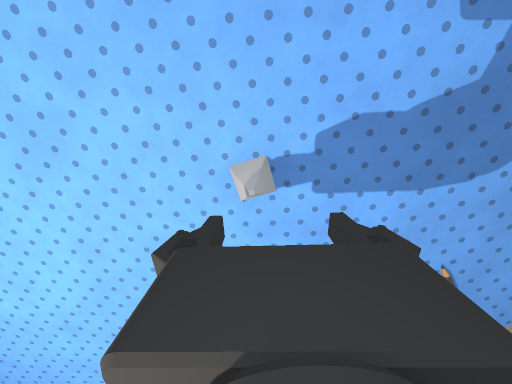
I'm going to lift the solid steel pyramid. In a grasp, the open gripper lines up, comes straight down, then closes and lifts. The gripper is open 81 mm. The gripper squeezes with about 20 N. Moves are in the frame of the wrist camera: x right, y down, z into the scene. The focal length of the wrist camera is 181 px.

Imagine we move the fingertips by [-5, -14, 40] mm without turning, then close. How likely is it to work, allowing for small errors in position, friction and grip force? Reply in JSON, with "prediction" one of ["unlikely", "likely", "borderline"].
{"prediction": "unlikely"}

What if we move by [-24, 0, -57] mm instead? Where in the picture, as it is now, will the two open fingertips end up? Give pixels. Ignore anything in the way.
[150, 249] and [326, 245]

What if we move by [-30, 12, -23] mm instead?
[171, 251] and [295, 248]

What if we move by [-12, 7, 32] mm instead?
[216, 227] and [302, 224]

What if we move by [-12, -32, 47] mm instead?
[219, 186] and [298, 184]

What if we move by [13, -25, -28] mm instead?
[236, 194] and [368, 190]

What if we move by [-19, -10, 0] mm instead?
[199, 213] and [303, 210]

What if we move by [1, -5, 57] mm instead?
[233, 211] and [307, 209]
